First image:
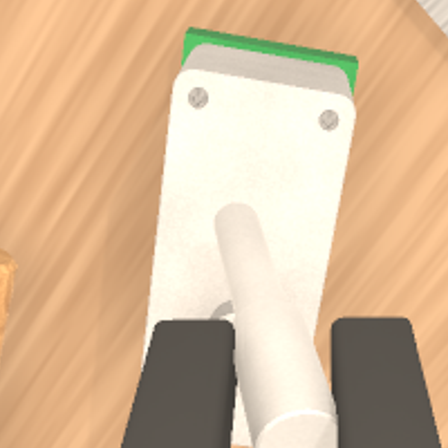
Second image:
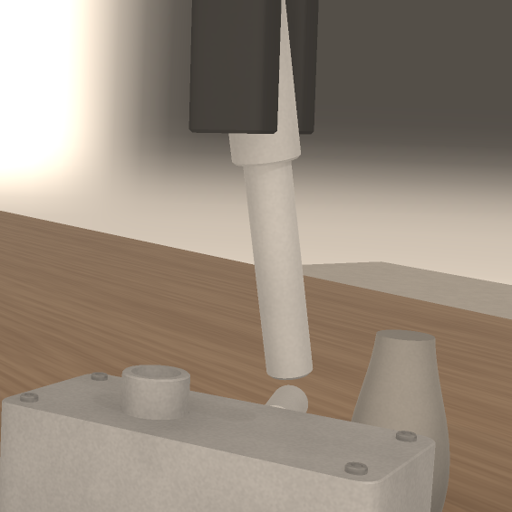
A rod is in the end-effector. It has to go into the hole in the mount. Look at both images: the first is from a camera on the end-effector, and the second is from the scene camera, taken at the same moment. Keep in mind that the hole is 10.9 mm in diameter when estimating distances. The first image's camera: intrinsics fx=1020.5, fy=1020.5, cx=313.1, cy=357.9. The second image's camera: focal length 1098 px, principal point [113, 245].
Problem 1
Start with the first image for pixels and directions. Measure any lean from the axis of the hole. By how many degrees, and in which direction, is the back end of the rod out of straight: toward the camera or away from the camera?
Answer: 5°, away from the camera
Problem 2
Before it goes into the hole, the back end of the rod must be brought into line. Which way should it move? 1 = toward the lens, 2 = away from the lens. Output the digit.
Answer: 1
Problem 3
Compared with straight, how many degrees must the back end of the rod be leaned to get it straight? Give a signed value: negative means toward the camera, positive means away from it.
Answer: -5°
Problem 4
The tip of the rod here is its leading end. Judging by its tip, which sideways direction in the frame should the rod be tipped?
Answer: Right
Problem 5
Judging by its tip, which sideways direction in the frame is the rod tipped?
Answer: Left
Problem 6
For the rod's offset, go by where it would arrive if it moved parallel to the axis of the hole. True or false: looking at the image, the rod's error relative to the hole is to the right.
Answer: False
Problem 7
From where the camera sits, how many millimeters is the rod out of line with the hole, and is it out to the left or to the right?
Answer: 4.3 mm, to the left
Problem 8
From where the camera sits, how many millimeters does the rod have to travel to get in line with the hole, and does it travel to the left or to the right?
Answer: 4.3 mm, to the right
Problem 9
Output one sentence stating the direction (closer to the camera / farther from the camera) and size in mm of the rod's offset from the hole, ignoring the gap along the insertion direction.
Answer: The rod is 29.2 mm closer to the camera.
